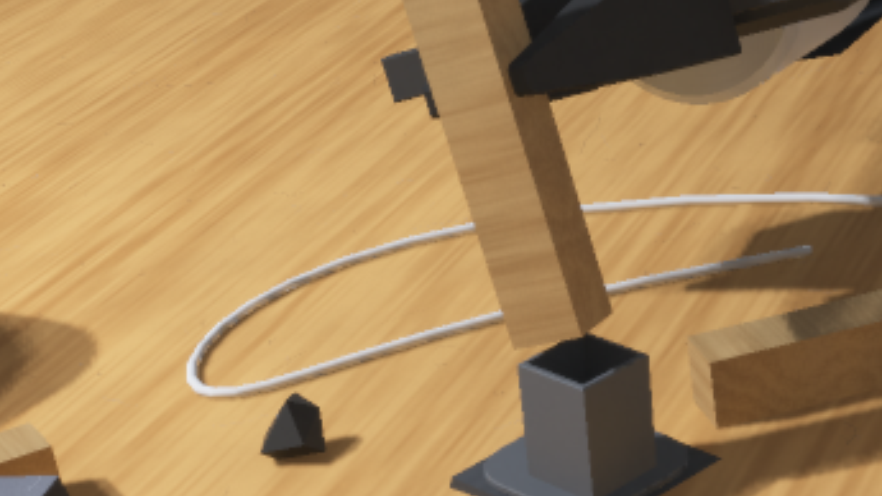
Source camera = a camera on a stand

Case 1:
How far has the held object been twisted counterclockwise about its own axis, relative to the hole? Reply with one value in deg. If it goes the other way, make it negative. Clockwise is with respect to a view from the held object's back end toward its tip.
+22
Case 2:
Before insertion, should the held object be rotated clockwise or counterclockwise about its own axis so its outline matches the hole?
Clockwise
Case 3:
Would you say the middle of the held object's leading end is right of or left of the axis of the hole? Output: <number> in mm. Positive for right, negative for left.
-4
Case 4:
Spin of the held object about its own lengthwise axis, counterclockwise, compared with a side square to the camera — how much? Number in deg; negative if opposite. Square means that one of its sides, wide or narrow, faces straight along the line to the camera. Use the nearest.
-29
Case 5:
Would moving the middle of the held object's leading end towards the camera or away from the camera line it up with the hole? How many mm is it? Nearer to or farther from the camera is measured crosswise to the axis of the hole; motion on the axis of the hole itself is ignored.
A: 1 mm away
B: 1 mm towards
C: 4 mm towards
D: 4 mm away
C
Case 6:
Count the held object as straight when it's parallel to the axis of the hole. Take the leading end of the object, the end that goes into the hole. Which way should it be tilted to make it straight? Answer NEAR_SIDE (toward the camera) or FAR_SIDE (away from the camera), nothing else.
FAR_SIDE
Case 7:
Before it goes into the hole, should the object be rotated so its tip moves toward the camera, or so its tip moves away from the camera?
It should be rotated so its tip moves away from the camera.
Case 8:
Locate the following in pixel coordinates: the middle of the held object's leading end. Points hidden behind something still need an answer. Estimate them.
[563, 331]
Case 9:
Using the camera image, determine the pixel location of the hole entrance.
[582, 358]
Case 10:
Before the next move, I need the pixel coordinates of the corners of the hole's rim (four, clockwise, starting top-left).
[526, 362], [582, 333], [639, 354], [583, 384]
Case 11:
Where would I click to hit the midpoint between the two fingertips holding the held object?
[476, 91]
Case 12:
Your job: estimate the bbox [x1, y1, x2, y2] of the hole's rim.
[526, 333, 639, 384]
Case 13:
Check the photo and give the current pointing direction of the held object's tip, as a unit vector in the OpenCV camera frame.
[0.29, 0.91, 0.31]
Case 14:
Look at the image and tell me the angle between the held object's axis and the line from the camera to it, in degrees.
78 degrees
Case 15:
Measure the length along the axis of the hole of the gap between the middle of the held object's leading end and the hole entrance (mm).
5 mm
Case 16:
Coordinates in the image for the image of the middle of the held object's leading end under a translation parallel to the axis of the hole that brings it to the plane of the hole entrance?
[565, 352]
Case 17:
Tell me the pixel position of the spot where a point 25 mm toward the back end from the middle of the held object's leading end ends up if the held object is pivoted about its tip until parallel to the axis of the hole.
[554, 227]
